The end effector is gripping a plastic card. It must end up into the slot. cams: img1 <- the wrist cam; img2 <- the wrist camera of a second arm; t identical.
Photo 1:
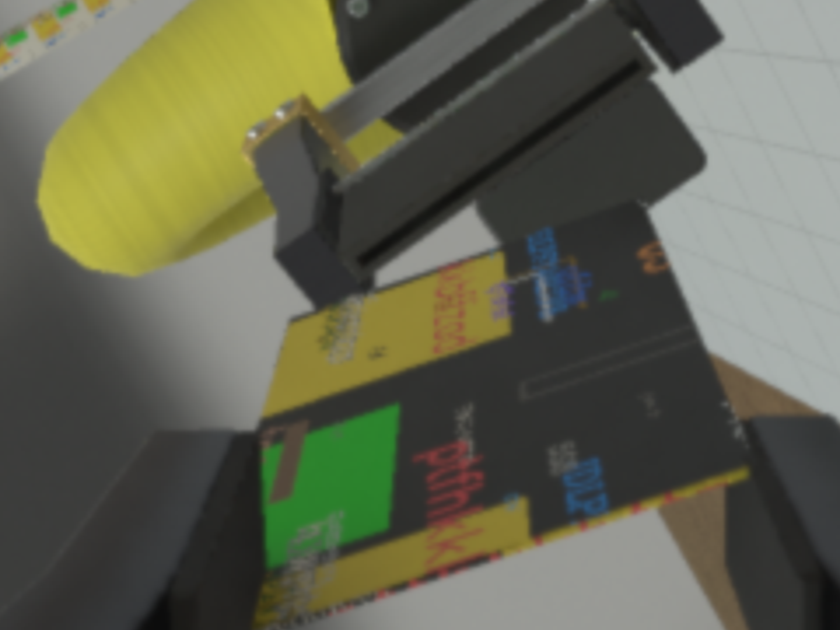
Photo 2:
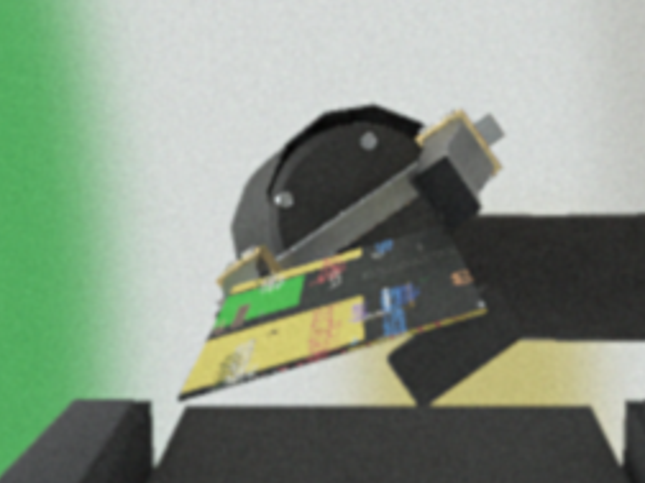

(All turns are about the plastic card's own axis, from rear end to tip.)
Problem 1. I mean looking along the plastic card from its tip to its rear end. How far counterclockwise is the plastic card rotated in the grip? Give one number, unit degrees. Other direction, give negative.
-18
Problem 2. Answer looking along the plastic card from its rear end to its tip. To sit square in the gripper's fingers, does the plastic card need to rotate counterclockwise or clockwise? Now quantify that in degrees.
18° clockwise
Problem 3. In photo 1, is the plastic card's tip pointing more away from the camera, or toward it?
away
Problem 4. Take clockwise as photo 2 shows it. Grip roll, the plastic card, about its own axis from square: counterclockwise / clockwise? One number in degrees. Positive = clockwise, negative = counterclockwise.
+18
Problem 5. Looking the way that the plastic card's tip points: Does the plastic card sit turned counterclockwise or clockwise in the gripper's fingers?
counterclockwise
